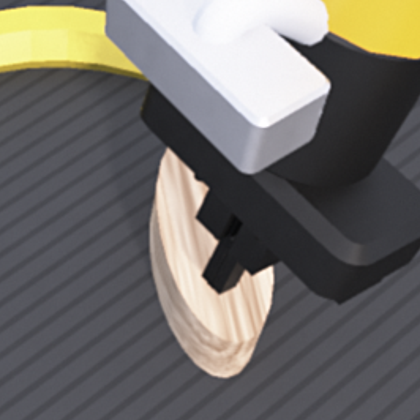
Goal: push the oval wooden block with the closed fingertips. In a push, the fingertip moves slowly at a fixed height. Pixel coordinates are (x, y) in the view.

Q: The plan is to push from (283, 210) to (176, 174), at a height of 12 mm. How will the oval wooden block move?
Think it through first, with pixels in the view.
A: In the view, it goes mostly left.
The center of mass is at (208, 250). Projected to the push's height, it's at (206, 254).
The push's line passes above the center of mass.
Pushing left, above the center of mass, turns it counterclockwise.
Answer: It slides, and turns counterclockwise by about 25° (seen from above).
